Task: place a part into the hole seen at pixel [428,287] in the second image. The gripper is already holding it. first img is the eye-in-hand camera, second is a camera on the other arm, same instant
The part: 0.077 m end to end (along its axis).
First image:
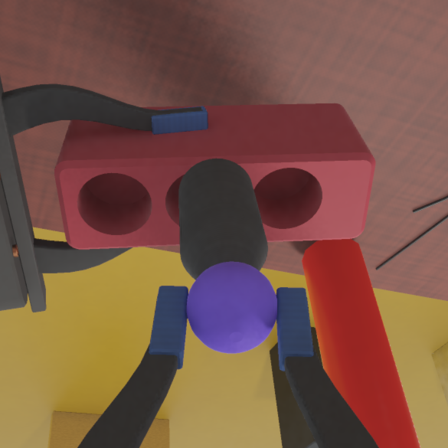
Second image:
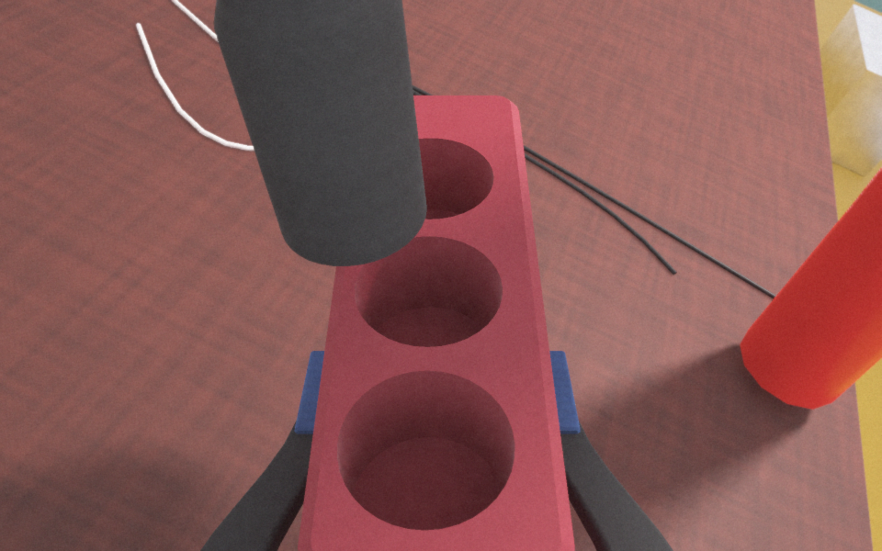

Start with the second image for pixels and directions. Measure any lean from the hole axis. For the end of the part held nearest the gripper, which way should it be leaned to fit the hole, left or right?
right

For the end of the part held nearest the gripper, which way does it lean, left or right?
left

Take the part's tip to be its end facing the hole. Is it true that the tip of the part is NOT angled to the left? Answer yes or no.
yes

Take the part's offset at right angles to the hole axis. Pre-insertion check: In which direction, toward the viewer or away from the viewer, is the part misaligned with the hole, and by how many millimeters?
Away from the viewer, 5.7 mm

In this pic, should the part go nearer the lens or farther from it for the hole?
Nearer

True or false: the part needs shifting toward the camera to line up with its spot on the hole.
True

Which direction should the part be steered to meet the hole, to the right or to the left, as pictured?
It should be steered to the right.
